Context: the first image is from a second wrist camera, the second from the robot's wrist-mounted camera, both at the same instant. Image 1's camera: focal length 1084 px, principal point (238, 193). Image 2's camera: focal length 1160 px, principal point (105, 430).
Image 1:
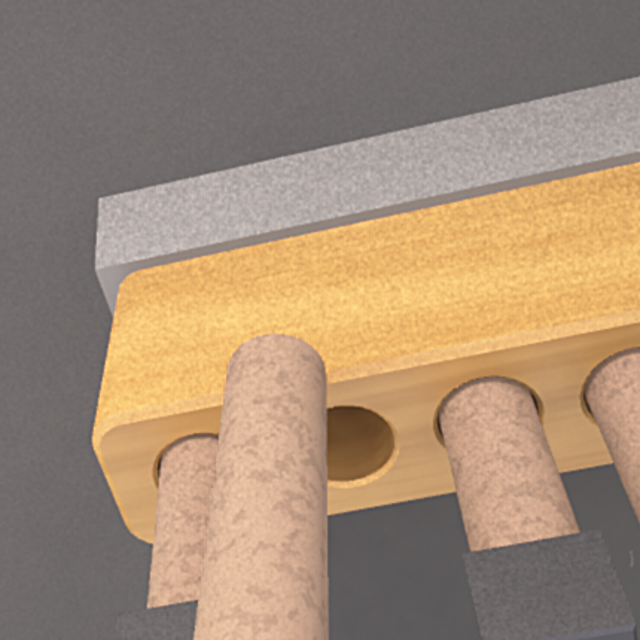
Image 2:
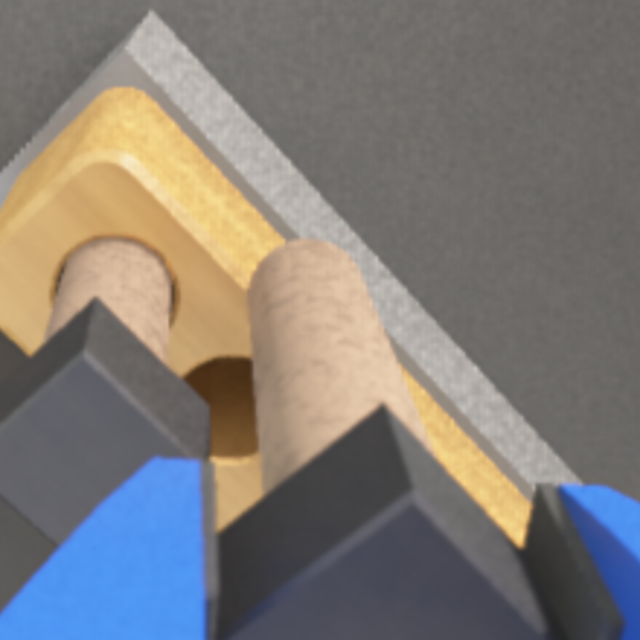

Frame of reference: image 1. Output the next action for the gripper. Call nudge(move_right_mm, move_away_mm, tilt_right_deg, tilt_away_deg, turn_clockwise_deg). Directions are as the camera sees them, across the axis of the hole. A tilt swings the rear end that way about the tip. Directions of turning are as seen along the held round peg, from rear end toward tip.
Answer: nudge(9.9, 18.3, 4, 1, 0)
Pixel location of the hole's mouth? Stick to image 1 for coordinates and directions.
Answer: (345, 447)
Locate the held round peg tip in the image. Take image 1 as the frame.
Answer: (276, 374)
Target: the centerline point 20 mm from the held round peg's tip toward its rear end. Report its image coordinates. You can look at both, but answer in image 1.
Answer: (271, 463)
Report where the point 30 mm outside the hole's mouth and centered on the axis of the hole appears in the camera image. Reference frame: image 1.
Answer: (362, 594)
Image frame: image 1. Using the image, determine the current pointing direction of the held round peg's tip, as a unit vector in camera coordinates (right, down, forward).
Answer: [0.07, -0.47, 0.88]
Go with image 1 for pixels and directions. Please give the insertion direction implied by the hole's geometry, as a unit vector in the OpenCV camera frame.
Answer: [0.00, -0.48, 0.88]
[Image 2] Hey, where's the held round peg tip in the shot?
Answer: (305, 295)
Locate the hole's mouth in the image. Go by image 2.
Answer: (230, 410)
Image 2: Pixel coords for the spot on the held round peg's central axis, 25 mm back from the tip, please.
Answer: (320, 358)
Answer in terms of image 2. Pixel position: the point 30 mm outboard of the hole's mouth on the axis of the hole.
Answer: (236, 519)
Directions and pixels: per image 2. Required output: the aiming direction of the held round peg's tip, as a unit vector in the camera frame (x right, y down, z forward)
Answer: [0.09, -0.40, 0.91]
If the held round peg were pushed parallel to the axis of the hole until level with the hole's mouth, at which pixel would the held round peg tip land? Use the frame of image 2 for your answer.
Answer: (303, 288)
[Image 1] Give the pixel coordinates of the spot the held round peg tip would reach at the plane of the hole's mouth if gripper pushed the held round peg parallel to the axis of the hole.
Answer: (276, 363)
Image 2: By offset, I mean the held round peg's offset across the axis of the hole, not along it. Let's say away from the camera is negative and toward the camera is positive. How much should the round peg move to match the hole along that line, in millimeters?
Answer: -17 mm
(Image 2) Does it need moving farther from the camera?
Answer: Yes.
